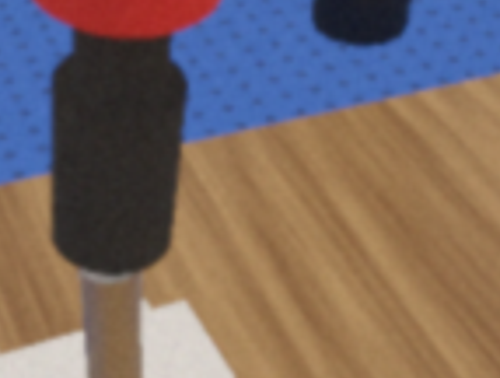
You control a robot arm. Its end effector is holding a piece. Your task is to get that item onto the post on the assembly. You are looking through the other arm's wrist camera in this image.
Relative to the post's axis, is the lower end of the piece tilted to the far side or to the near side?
Far side

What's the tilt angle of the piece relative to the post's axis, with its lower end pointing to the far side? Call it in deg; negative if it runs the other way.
4

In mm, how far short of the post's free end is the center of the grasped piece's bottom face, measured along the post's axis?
7.8 mm

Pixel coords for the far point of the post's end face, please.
(108, 242)

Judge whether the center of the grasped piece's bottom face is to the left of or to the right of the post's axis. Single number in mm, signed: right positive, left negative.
0.4

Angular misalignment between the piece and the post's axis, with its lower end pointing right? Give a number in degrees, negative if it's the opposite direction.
-4

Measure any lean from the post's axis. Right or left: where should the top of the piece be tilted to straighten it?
left

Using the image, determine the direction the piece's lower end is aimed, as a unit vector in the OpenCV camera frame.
[-0.05, 0.73, 0.68]

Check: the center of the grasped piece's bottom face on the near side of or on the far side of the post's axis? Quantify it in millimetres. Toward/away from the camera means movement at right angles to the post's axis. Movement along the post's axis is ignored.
3.8 mm to the near side

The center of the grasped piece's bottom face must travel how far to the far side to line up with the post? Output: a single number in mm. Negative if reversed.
3.8

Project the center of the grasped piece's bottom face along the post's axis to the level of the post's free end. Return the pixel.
(113, 282)

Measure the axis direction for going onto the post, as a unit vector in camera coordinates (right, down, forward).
[0.02, 0.77, 0.63]

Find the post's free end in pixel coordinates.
(109, 262)

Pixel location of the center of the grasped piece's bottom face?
(111, 234)
